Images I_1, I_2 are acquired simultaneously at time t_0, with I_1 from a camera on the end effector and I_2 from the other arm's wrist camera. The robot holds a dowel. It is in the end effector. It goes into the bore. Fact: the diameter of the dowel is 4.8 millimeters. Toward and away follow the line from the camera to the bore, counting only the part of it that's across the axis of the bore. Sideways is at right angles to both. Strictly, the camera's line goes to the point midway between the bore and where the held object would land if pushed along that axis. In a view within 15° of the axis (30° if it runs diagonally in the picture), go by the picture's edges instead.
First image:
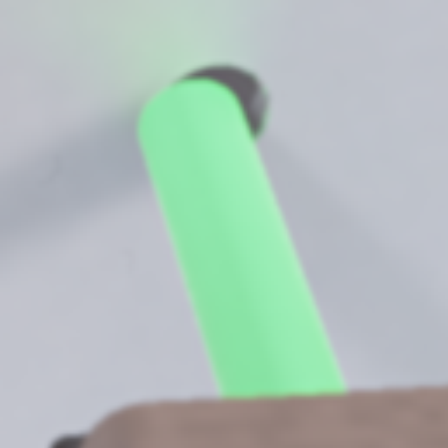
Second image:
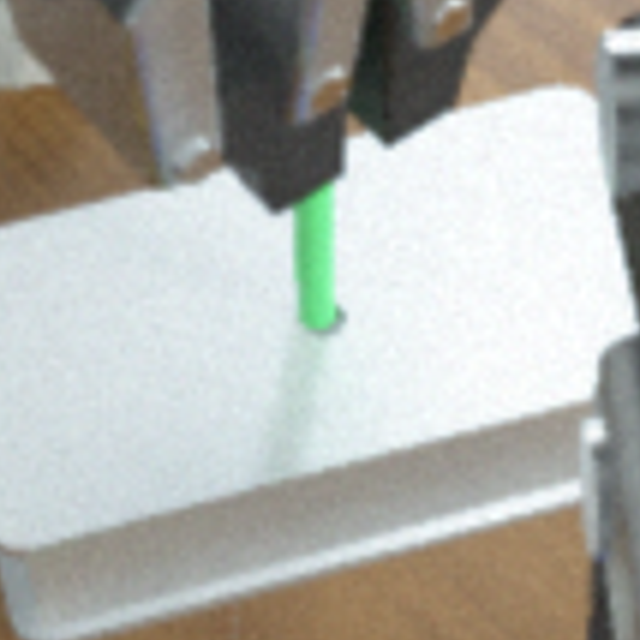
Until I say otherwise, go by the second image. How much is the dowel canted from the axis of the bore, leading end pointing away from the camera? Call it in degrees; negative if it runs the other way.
0
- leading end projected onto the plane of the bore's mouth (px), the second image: (315, 313)
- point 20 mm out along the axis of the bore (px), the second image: (322, 218)
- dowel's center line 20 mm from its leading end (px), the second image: (313, 213)
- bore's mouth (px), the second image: (323, 318)
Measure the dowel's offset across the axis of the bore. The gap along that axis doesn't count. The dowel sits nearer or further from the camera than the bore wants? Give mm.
Further, 1 mm.
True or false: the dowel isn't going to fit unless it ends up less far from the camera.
True
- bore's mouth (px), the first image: (213, 114)
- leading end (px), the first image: (189, 124)
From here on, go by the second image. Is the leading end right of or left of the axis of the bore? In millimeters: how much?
left, 1 mm
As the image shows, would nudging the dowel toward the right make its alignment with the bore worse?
No
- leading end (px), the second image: (315, 312)
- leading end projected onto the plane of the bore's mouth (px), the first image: (188, 123)
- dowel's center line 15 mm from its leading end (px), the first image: (250, 302)
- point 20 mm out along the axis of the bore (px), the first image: (301, 359)
